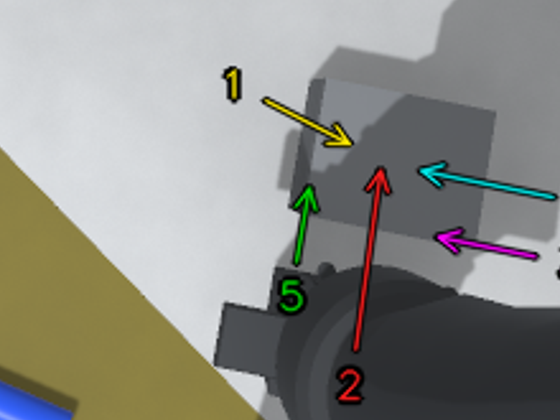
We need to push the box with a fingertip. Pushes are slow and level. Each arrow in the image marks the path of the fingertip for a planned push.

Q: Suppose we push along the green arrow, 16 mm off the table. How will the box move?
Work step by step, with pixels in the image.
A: The push goes from (296, 262) to (309, 188).
In the image, it goes mostly up.
The center of mass is at (389, 161).
The push's line passes left of the center of mass.
Pushing up, left of the center of mass, turns it clockwise.
Answer: It slides, and turns clockwise by about 20° (seen from above).
